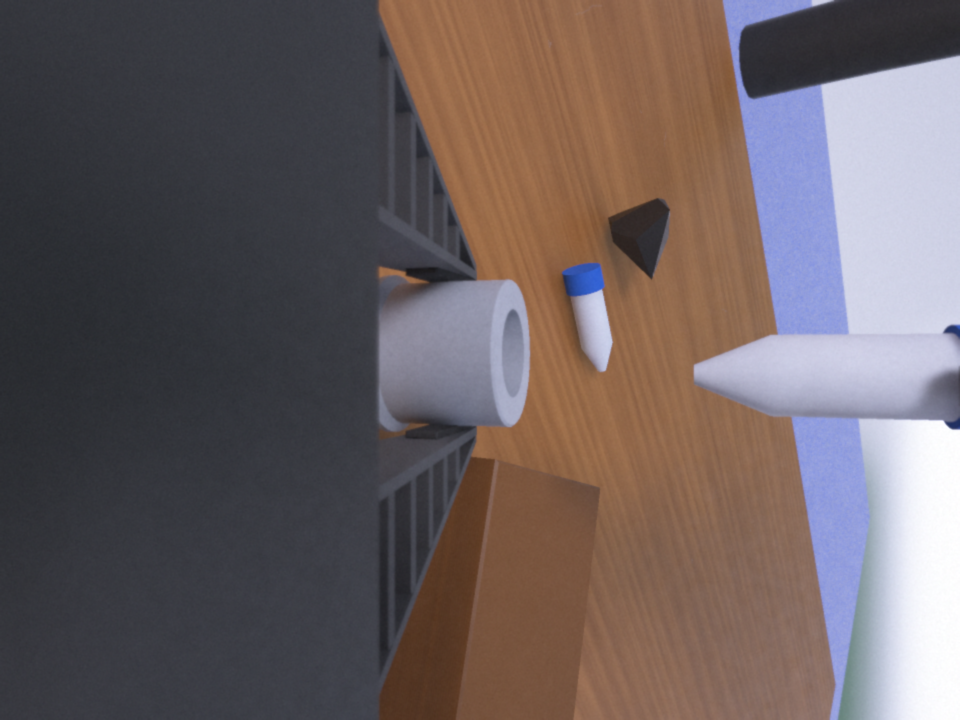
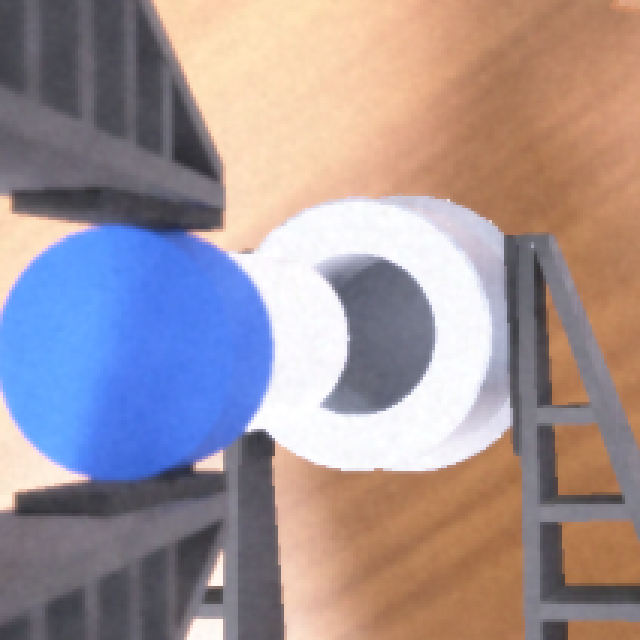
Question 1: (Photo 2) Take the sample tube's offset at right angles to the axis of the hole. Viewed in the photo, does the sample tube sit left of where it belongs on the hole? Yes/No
No
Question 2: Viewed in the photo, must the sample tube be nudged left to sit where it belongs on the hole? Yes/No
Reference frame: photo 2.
Yes
